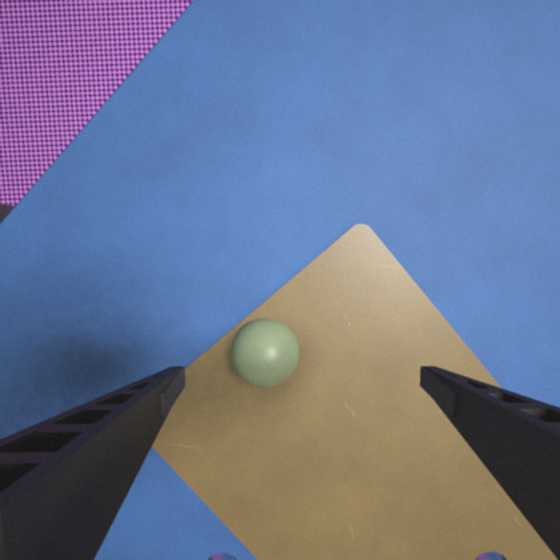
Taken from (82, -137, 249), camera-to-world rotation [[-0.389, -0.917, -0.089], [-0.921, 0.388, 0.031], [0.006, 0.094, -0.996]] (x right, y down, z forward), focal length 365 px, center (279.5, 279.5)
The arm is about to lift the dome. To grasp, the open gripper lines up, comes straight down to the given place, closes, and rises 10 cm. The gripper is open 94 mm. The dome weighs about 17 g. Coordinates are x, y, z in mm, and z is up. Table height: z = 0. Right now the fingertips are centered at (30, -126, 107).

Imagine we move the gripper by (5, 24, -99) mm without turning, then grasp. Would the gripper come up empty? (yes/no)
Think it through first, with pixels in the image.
Open fingertips: (186, 330) and (326, 330)
Their height above the table: 8 mm
Way in: clear.
The fingers overlap it by 12 mm from their tips.
They meet a corner or a slope.
That's too steep for friction to hold.
Answer: yes
